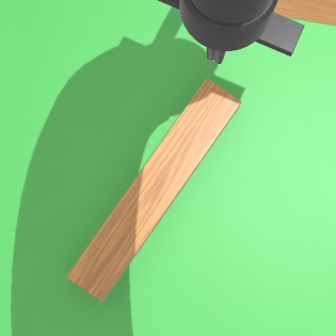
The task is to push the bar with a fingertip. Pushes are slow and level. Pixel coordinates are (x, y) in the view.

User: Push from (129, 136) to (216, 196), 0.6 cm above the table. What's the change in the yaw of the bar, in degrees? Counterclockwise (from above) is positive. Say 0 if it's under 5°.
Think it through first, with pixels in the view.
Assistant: In the view, it goes mostly right.
The center of mass is at (155, 189).
The push's line passes above the center of mass.
Pushing right, above the center of mass, turns it clockwise.
Answer: -36
